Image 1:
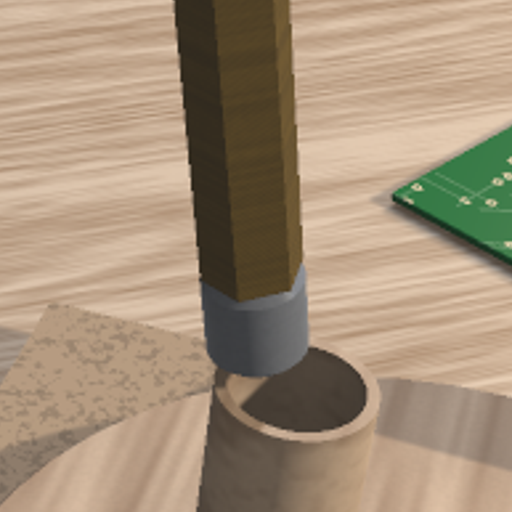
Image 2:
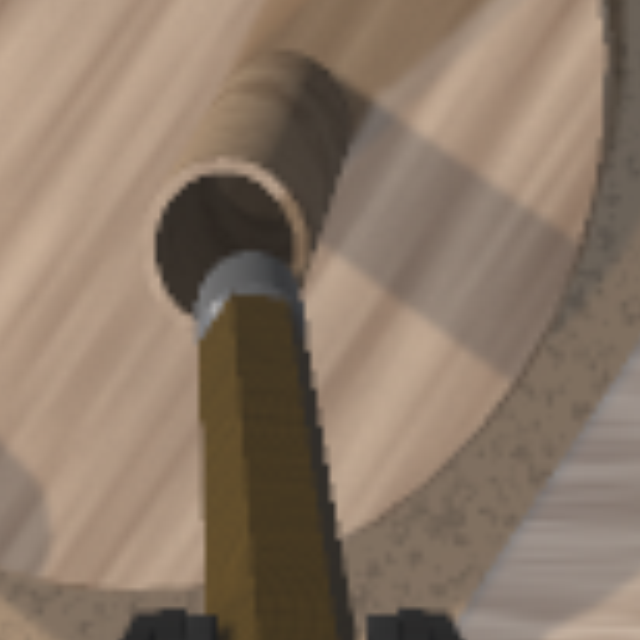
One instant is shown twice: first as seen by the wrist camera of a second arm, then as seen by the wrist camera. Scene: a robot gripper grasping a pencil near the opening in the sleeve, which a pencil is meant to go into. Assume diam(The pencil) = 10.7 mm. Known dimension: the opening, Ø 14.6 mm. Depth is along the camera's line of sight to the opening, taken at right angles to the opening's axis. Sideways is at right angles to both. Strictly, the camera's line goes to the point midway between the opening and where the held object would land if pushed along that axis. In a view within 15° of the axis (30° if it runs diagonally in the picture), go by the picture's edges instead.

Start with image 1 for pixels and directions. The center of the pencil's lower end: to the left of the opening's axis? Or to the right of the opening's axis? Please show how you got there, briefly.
Leading end at (258, 349), opening at (297, 386)
Gap along the axis ≈ 1.9 mm
Pushed straight in, it lands at (255, 364)
Its miss has a component of 44.2 px to the left
Scale that way ≈ 9.7 px/mm
Offset = 44.2 / 9.7 = 4.6 mm
So: left
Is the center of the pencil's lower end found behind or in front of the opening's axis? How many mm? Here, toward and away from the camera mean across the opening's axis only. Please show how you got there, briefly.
Image 1: leading end at (258, 349), opening at (297, 386)
Image 2: leading end at (249, 306), opening at (225, 249)
Let g be the gap along the axis, d the offset away from image 1's camera, and s the offset to the right in image 1
s ≈ -4.6 mm
In image 1 it looks 3.1 mm out along the axis: 0.79 g + 0.62 d + 0.01 s = 3.1
In image 2 it looks 3.3 mm out along the axis: 0.34 g + 0.94 d - 0.03 s = 3.3
Solving: g = 1.9 mm, d = 2.7 mm
So: behind, 2.7 mm
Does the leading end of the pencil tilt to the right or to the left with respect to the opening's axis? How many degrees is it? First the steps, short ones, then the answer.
Leading end at (258, 349)
30 mm back along its center line: (240, 108)
If it were straight, that would be at (294, 98)
The difference has a component of 52.0 px to the left
At about 10.65 px/mm, that's 52.0 / 10.65 = 4.9 mm
Its tail end leans asin(4.9 / 30) = 9° that way, so its leading end points to the right
So: right, 9°
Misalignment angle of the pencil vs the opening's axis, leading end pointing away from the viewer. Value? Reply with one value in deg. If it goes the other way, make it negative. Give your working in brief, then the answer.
If it were straight, the pencil would be seen about 53° from end-on
It's seen about 49° from end-on
Its tail end leans 53 - 49 = 4° toward the viewer, so its leading end points away from the viewer
So: 4
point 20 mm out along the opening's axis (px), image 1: (323, 225)
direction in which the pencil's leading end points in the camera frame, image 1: [0.09, 0.77, 0.63]
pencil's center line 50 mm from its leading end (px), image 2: (274, 553)
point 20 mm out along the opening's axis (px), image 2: (191, 324)
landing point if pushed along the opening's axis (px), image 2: (252, 299)
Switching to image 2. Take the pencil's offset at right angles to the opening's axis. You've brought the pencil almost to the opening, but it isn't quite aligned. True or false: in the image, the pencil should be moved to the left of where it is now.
True
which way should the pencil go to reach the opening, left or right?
left
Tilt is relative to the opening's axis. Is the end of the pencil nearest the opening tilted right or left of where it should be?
left
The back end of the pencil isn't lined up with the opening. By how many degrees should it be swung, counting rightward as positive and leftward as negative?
-10°
